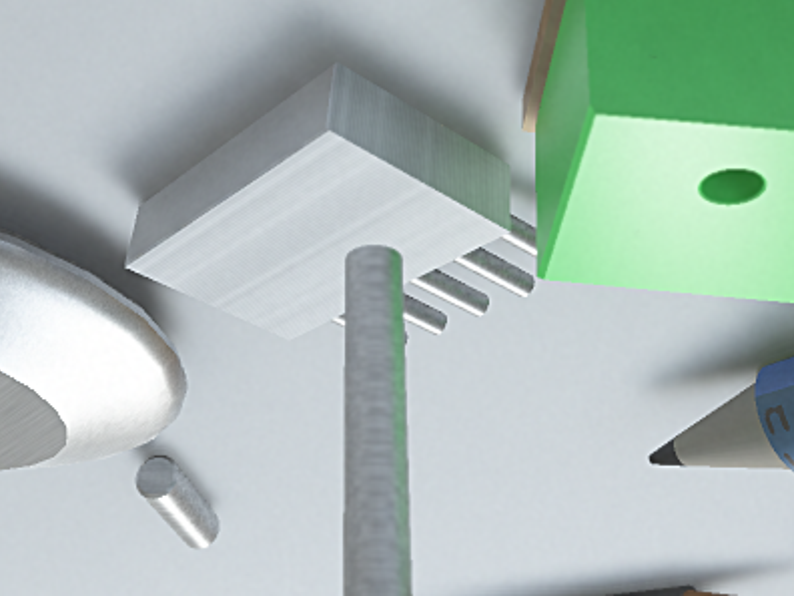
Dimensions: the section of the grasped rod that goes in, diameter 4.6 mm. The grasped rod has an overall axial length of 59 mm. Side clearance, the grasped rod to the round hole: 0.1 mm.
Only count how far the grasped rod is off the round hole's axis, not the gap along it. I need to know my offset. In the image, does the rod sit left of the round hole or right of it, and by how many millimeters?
Left of it, 28.3 mm

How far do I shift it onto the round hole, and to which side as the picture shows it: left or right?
28.3 mm to the right
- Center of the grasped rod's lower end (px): [373, 259]
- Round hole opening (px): [732, 187]
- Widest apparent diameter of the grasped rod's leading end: 57 px
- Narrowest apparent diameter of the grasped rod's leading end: 29 px
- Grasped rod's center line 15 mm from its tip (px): [375, 442]
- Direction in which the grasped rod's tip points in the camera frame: [0.01, -0.79, 0.61]
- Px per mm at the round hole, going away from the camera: 7.1
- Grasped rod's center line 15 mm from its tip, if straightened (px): [357, 441]
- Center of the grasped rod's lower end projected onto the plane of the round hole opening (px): [381, 176]
